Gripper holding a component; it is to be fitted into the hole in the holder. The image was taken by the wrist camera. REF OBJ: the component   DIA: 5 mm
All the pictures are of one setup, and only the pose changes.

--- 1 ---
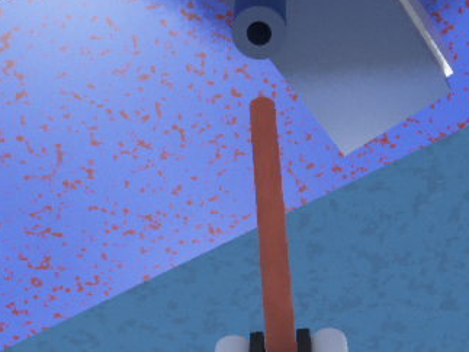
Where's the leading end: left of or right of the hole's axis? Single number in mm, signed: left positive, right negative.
-1.2
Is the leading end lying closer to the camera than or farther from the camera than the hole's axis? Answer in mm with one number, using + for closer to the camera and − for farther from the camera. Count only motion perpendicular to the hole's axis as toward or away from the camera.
-2.5
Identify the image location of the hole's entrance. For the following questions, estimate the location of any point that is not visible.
(259,33)
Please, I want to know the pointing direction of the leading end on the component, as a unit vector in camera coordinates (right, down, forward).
[-0.09, -0.90, 0.43]

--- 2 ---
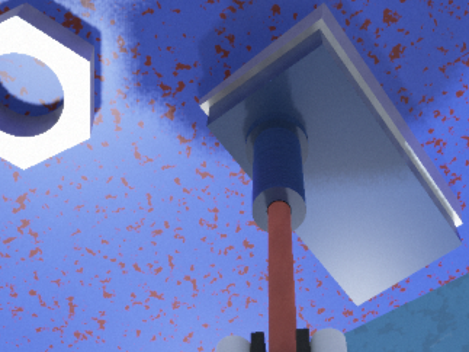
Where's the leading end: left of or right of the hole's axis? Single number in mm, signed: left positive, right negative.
0.0
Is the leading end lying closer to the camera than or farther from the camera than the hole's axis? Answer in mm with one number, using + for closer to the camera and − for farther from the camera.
0.0
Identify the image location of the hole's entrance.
(279,211)
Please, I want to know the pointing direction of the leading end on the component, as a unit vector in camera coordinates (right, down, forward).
[-0.05, -0.56, 0.83]

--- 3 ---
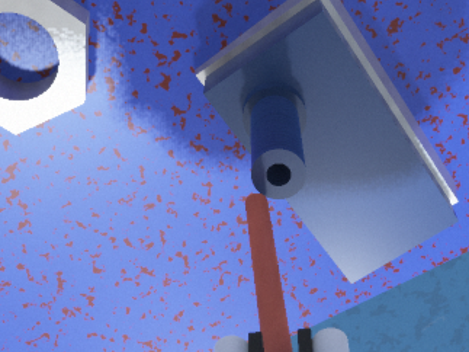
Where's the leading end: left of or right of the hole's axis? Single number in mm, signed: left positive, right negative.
5.0
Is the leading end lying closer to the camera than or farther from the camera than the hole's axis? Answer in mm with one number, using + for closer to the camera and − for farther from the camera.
-5.5
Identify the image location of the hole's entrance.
(278,174)
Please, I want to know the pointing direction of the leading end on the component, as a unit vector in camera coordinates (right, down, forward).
[-0.13, -0.59, 0.80]

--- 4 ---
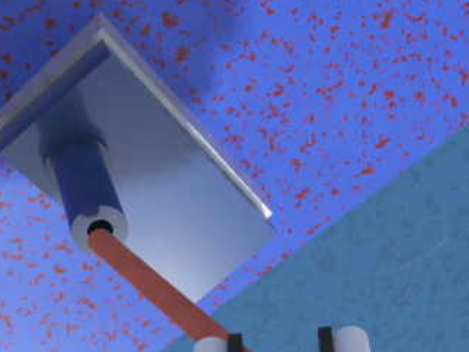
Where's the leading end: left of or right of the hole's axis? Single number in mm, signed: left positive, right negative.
0.9
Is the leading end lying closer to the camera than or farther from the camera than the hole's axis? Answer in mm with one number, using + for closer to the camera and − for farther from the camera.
1.5
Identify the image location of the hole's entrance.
(100,230)
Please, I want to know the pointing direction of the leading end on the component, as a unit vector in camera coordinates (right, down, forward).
[-0.64, -0.44, 0.63]
